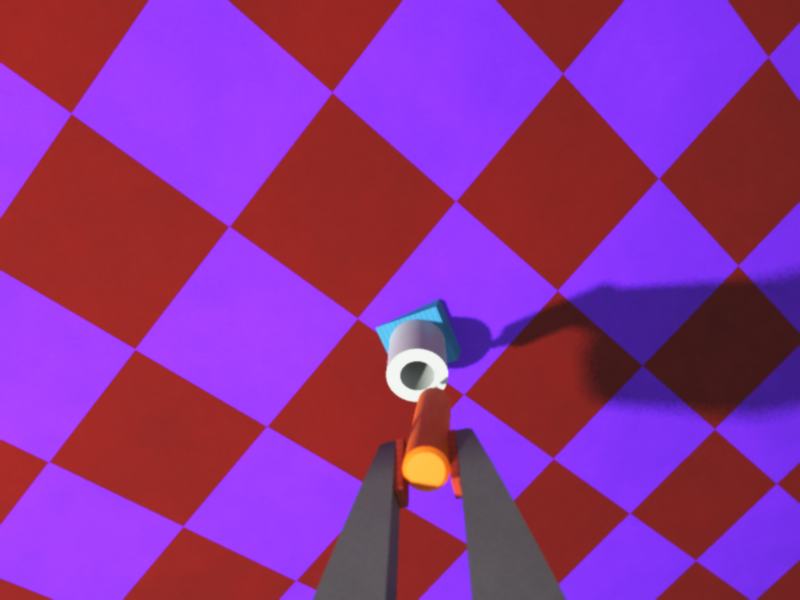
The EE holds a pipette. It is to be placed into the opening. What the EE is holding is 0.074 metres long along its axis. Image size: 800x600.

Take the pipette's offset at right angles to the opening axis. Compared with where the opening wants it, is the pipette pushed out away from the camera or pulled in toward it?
Pushed out
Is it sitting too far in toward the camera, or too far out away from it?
Too far out away from it
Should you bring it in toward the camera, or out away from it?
In toward the camera
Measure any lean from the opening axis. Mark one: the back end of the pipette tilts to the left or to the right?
left
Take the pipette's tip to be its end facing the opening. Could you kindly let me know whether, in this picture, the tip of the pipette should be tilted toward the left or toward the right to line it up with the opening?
The tip should be tilted toward the left.
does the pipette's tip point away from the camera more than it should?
yes
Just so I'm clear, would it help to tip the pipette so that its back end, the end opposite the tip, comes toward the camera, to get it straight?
No
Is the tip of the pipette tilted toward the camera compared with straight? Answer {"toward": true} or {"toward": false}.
{"toward": false}
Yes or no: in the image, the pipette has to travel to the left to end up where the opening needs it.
Yes
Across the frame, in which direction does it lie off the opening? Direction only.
right
